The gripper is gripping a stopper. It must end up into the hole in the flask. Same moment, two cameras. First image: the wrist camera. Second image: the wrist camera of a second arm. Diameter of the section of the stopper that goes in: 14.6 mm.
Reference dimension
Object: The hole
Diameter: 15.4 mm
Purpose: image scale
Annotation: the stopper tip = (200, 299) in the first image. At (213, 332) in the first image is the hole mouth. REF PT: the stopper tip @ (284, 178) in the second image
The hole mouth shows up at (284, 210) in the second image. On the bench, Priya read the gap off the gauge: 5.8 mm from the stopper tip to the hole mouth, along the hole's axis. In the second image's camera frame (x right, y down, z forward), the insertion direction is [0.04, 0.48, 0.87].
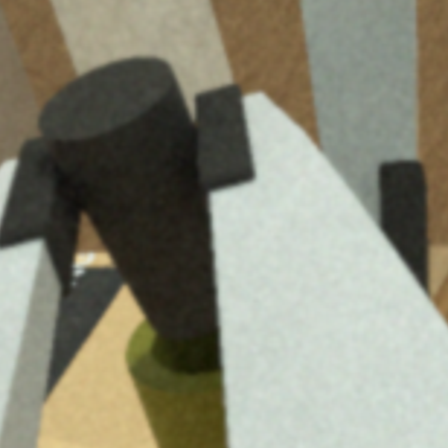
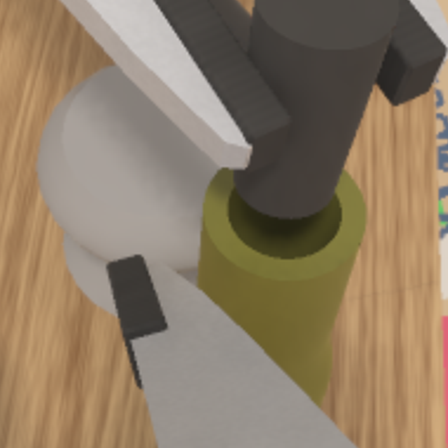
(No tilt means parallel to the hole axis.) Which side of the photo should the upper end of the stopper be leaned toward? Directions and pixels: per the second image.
The left.
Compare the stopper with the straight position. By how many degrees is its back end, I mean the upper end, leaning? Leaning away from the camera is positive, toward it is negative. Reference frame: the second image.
+6°
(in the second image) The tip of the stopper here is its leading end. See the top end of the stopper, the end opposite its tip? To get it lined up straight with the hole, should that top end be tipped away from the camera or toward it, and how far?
Toward the camera, 6 degrees.
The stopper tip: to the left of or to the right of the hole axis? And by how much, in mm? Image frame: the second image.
Left, 0.8 mm
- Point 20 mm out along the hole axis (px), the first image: (166, 192)
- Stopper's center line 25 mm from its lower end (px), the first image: (119, 126)
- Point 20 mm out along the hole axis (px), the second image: (303, 115)
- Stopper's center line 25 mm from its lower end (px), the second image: (319, 29)
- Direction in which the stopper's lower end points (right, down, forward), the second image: [-0.02, 0.56, 0.83]
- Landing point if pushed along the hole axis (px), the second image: (279, 204)
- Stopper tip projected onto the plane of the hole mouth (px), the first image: (214, 338)
